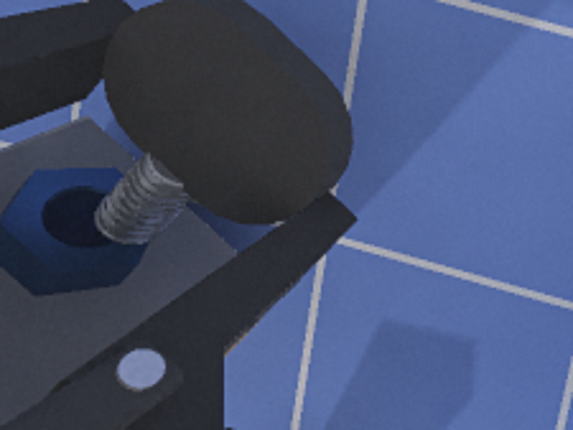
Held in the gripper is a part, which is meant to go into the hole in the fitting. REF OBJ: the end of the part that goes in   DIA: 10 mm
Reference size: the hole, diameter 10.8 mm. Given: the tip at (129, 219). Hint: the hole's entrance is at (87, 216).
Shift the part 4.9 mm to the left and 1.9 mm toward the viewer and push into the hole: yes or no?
Yes. It's already straight, so go ahead.
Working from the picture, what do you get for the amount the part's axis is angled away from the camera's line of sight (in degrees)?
42
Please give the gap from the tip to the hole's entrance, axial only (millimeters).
0.8
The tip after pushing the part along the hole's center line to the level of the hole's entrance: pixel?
(126, 223)
